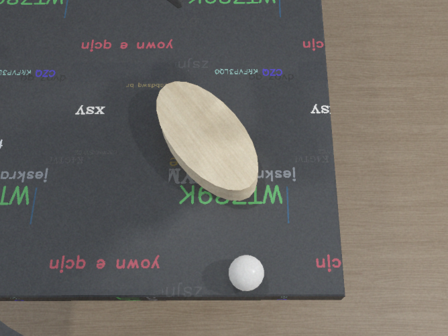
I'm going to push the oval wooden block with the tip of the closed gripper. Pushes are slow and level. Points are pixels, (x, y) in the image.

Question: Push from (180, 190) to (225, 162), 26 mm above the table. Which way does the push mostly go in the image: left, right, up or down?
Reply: right

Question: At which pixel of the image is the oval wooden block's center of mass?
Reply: (206, 139)

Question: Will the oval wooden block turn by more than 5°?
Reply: Yes.
